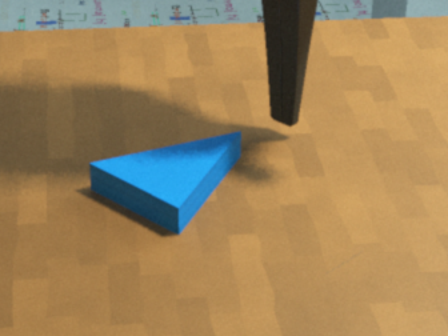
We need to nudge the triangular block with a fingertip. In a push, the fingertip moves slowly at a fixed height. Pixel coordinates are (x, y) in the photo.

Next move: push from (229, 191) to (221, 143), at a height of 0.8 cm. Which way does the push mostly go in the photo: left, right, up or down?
up

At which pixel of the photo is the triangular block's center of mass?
(170, 179)

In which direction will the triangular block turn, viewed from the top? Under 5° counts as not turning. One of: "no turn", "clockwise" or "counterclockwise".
counterclockwise
